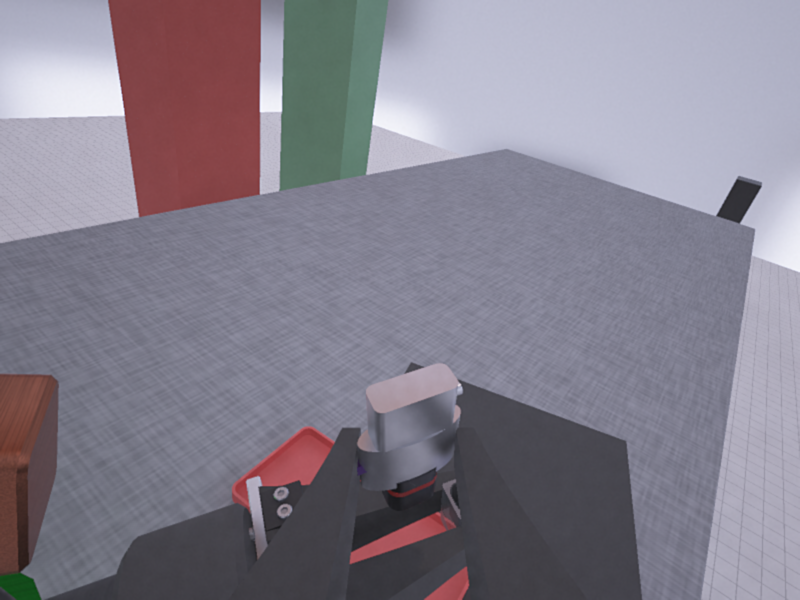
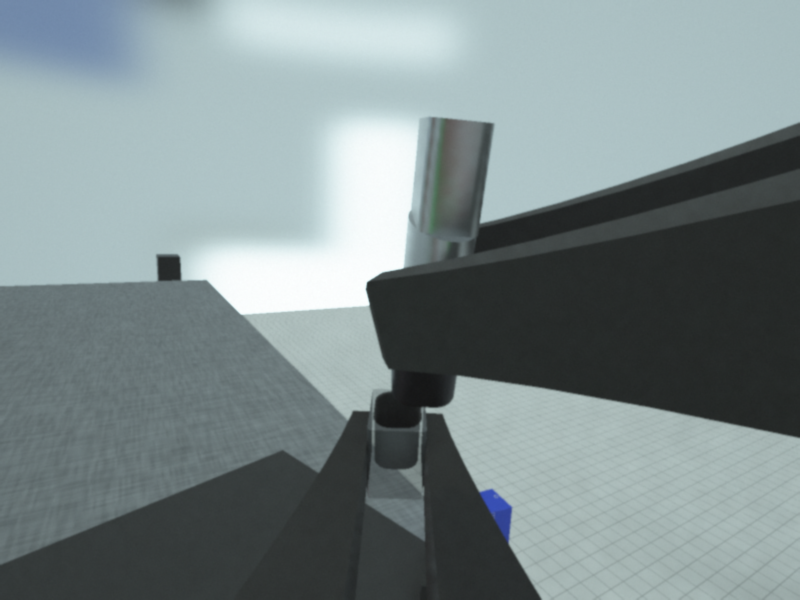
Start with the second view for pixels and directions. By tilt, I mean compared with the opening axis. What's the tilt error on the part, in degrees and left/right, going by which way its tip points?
3.2° left
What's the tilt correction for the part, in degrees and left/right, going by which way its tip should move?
3.2° right
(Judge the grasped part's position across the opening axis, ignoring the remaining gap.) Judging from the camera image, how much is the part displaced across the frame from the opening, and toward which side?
6 mm toward the right
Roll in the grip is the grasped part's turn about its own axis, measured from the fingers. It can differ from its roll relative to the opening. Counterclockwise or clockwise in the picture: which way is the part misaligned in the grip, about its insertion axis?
counterclockwise
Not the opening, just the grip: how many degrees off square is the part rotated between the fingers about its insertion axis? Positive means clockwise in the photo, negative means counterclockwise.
-24.8°
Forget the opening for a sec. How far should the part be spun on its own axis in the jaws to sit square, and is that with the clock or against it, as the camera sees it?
24.8 degrees with the clock
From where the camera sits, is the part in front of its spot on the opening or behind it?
in front
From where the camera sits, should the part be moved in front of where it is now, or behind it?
behind
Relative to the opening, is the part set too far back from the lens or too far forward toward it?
Too far forward toward the lens, 32 mm.
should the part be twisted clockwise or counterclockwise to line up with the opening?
clockwise
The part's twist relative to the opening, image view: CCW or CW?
CCW
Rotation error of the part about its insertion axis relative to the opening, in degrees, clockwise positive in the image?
-2.8
